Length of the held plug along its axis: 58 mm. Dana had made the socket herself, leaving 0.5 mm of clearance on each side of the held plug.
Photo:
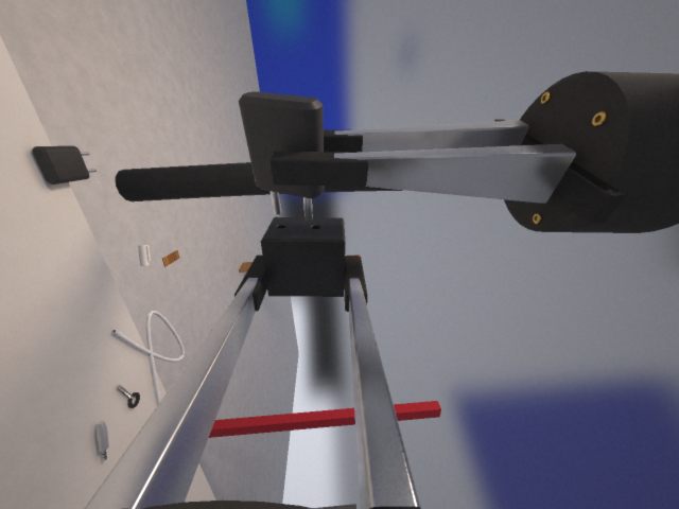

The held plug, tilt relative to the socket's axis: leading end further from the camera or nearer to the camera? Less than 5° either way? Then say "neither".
Further
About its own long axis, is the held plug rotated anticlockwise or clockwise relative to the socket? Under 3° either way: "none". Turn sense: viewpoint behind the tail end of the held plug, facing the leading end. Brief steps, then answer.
Across its leading end, its midline runs from (274, 212) to (312, 220)
Matched to the socket, that would run from (272, 216) to (314, 216)
So it's rolled about 18° clockwise
Final answer: Clockwise
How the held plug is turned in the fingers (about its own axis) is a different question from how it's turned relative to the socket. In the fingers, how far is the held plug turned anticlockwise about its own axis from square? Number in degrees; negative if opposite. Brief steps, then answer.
Across its leading end, its midline runs from (274, 212) to (312, 220)
Square in the fingers, that would run from (272, 216) to (314, 216)
So it's rolled about 18° clockwise
Final answer: -18
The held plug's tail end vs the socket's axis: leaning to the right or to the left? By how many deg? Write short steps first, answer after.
Leading end at (293, 216)
50 mm back along its center line: (282, 119)
If it were straight, that would be at (285, 115)
The difference has a component of 3.7 px to the left
At about 2.27 px/mm, that's 3.7 / 2.27 = 1.6 mm
Its tail end leans asin(1.6 / 50) = 2° that way, so its leading end points to the right
Final answer: 2° left
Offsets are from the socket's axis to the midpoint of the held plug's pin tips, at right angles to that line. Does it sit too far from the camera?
Yes.
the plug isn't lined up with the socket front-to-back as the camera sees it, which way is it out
back, away from the camera
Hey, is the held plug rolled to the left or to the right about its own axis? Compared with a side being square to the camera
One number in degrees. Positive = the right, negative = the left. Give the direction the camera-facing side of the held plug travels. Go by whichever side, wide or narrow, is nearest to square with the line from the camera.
-29
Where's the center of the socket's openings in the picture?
(298, 226)
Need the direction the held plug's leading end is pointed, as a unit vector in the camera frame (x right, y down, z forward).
[-0.02, 0.74, 0.67]
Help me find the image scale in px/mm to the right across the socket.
1.8
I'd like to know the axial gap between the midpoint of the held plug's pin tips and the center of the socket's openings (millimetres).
3.9
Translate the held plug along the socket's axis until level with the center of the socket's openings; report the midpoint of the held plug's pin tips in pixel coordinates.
(293, 222)
